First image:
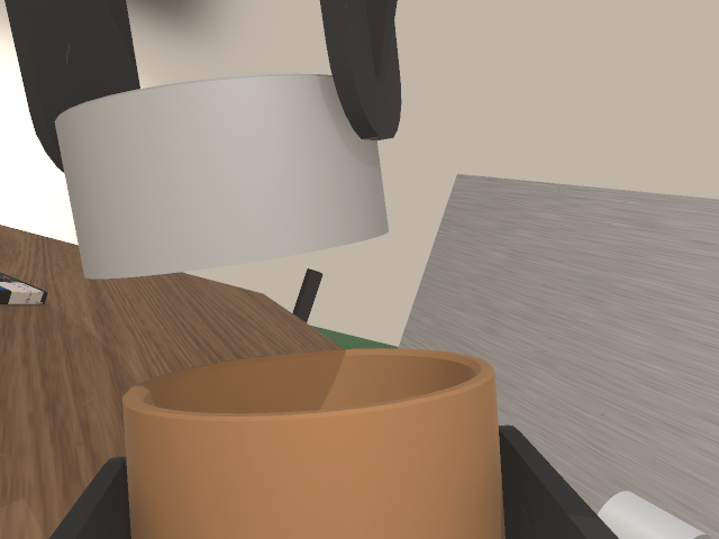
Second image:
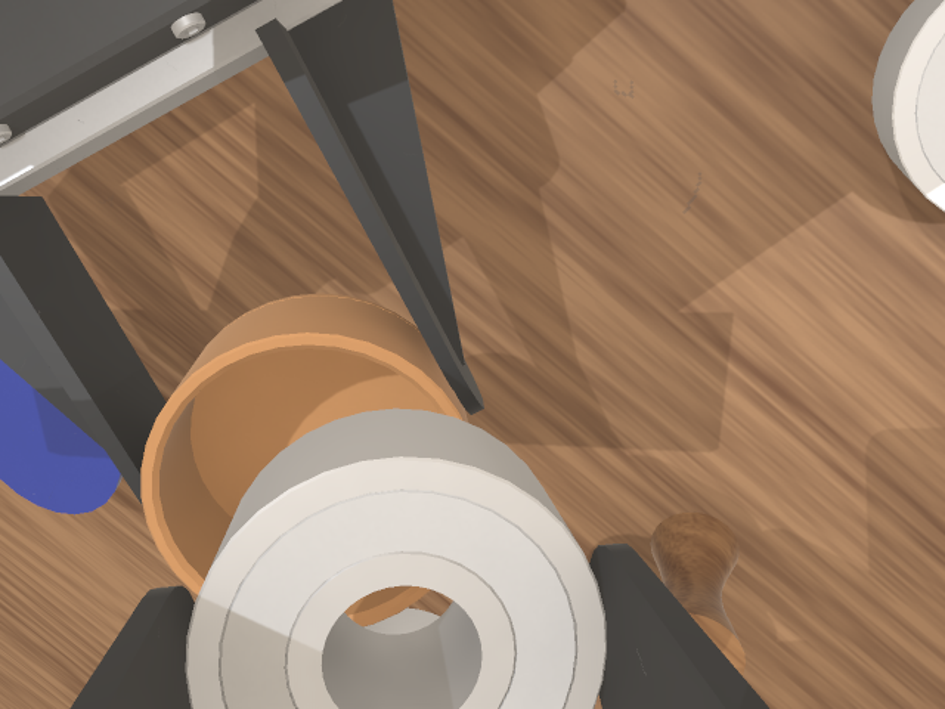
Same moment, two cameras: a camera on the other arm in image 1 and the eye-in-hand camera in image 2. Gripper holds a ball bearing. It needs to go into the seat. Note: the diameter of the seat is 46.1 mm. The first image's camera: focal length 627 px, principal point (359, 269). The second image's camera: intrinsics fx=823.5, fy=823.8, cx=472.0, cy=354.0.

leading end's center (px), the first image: (242, 250)
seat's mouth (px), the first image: (312, 373)
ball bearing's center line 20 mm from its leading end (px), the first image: (221, 120)
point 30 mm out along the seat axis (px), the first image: (299, 164)
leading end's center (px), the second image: (396, 574)
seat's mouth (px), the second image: (313, 494)
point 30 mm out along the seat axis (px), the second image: (292, 611)
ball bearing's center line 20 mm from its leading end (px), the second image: (402, 652)
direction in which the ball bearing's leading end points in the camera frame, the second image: [-0.12, -0.17, 0.98]
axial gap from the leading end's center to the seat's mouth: 18.5 mm
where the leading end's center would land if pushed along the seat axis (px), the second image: (395, 508)
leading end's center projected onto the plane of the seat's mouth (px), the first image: (250, 369)
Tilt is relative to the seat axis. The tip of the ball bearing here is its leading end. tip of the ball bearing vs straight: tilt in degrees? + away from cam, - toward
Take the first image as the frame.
+6°
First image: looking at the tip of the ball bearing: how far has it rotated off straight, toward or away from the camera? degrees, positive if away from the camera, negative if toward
+6°
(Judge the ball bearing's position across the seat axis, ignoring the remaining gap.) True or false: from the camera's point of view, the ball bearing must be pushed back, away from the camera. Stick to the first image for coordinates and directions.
False
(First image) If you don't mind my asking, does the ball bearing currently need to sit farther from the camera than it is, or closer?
closer
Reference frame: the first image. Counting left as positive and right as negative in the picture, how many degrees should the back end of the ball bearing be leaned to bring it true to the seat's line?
-5°
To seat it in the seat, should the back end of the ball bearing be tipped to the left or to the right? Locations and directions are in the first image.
right
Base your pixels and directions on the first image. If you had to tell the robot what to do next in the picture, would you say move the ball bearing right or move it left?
I'd say move it right.
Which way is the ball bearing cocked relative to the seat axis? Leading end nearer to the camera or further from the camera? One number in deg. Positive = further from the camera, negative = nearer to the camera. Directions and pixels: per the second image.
8
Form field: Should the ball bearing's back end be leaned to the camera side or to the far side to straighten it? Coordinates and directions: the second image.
The back end should be leaned 8° to the far side.
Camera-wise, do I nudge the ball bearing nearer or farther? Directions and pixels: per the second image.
nearer
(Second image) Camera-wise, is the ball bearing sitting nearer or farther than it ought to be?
farther
